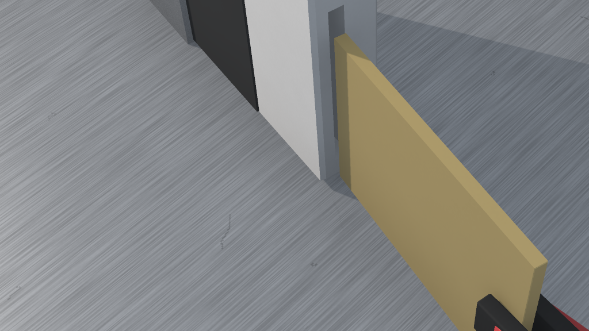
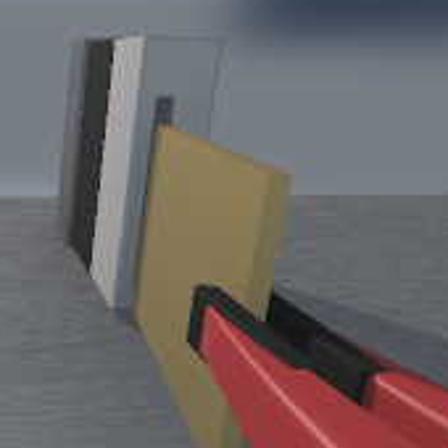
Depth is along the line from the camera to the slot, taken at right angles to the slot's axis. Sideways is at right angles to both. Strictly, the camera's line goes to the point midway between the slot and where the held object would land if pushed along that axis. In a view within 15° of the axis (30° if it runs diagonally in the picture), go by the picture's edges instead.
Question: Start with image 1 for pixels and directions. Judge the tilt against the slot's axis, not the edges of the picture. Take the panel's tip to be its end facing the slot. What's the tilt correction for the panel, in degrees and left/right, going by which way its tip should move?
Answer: 4° left
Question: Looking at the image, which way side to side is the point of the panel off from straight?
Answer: Right
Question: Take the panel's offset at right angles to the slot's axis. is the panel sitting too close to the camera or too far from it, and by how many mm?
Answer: too far from the camera, 7.2 mm
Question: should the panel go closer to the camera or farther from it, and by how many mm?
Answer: closer to the camera, 7.2 mm
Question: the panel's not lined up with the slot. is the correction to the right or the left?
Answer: to the right
